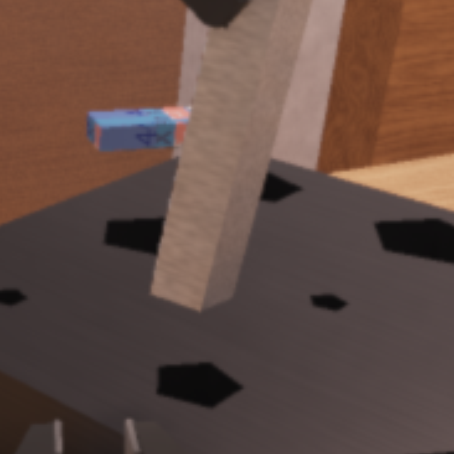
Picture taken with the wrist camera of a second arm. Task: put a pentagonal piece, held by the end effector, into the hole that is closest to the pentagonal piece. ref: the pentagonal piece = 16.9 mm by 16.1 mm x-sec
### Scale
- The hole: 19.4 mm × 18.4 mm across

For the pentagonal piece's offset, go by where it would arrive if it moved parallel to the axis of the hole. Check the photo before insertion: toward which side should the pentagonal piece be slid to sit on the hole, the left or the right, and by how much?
The right, 3.9 mm
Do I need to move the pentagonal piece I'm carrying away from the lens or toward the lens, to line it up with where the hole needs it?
I need to move it away from the lens.
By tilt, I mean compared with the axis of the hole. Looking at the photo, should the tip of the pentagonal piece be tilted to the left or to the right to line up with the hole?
To the right.
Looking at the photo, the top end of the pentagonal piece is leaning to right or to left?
right
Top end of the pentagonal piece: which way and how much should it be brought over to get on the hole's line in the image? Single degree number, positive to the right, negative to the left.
-6.4°
